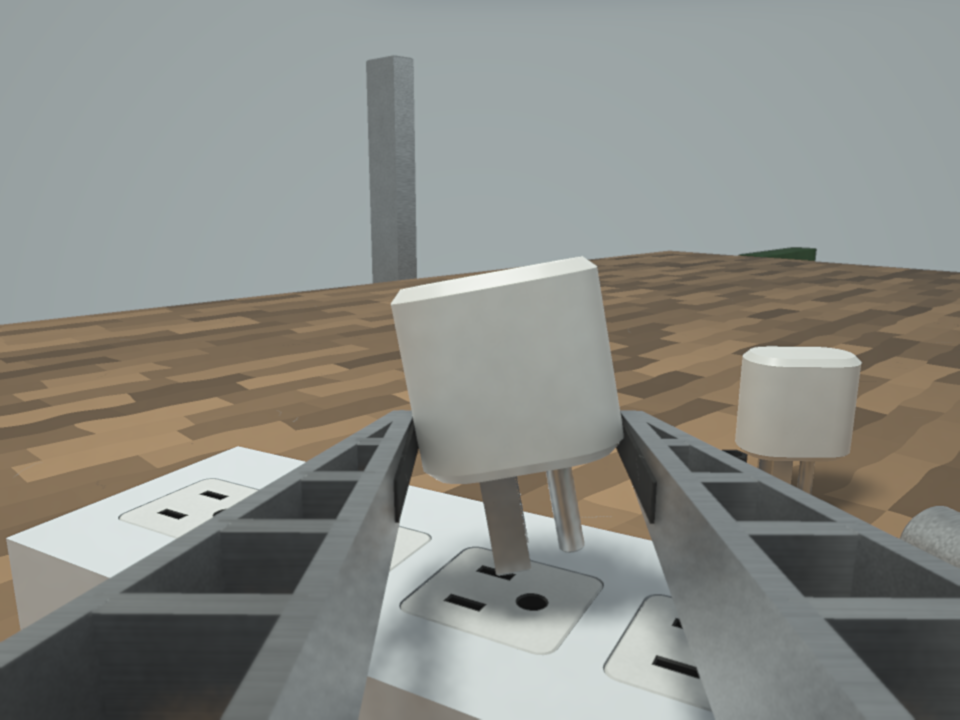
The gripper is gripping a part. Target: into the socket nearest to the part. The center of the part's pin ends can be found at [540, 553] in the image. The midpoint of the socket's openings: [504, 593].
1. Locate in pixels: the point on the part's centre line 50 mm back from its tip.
[493, 286]
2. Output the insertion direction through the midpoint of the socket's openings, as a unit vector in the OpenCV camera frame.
[0.00, 0.97, 0.24]
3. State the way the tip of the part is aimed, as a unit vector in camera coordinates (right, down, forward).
[0.18, 0.98, 0.12]
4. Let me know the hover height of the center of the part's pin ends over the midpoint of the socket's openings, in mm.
10.3 mm
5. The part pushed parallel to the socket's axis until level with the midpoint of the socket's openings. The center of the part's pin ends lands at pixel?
[539, 603]
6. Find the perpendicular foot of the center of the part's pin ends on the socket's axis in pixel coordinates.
[504, 544]
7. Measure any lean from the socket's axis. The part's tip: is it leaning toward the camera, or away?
toward
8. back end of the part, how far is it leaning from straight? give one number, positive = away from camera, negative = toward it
+6°
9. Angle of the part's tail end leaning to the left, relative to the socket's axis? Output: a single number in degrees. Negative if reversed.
+11
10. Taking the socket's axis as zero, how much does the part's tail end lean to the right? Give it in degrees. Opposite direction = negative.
-11
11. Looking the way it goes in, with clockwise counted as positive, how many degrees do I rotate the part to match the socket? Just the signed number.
+28
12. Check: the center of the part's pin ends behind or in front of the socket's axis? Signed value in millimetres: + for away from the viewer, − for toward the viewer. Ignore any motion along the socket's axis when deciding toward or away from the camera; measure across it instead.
-3.0
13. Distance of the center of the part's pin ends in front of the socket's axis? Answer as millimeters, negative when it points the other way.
+3.0
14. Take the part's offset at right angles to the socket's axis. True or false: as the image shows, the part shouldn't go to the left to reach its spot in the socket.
False
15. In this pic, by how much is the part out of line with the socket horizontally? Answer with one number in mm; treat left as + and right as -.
-6.8 mm
